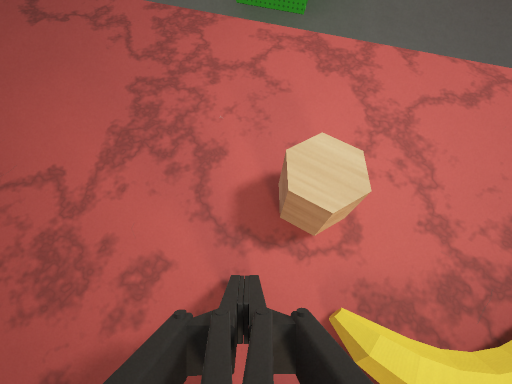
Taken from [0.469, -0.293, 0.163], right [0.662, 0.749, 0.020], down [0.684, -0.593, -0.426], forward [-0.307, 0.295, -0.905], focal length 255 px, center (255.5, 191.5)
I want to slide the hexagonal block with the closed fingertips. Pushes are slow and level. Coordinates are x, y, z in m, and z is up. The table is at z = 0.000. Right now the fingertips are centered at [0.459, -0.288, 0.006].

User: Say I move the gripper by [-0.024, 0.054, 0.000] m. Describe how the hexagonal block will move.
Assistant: It slides, and turns clockwise by about 20° (seen from above).
